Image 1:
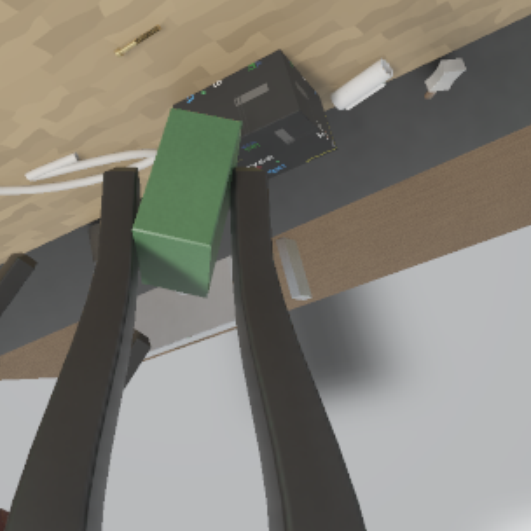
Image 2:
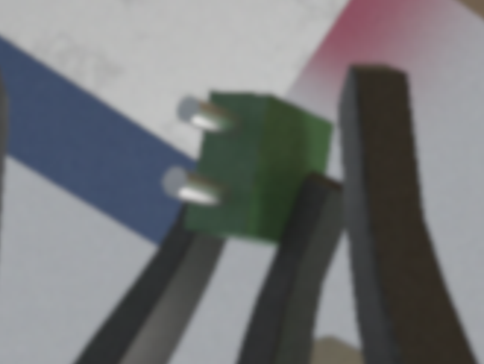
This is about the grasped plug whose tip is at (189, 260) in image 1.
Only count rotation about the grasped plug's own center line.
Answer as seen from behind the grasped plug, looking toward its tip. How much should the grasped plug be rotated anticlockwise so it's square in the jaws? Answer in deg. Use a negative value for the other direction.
14
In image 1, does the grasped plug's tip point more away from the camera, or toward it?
away
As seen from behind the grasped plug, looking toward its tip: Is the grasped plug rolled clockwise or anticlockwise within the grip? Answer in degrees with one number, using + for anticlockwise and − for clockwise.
-14
